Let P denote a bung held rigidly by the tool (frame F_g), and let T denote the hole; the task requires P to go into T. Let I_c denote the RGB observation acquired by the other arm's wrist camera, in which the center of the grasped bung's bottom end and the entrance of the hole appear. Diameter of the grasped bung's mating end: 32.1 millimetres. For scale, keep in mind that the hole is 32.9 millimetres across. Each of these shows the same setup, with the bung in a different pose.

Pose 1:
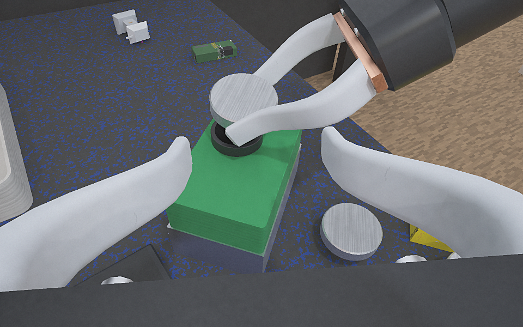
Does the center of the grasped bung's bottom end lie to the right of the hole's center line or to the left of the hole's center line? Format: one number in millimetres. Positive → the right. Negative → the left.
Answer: 3.9

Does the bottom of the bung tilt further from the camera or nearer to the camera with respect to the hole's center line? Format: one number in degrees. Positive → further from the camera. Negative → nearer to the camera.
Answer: 10

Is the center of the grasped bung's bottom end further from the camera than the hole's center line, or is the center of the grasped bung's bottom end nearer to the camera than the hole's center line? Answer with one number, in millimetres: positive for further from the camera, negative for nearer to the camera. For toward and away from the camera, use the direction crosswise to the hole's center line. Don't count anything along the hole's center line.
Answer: -0.8

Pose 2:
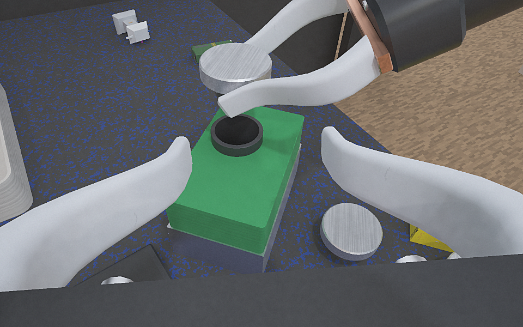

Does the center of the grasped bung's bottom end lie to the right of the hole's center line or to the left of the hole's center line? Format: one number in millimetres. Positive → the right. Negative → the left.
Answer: 0.0

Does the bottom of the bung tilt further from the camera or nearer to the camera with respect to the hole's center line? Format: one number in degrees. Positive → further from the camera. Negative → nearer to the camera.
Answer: 0

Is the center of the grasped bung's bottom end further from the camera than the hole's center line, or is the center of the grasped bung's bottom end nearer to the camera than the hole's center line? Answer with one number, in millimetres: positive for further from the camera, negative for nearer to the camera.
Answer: 0.0
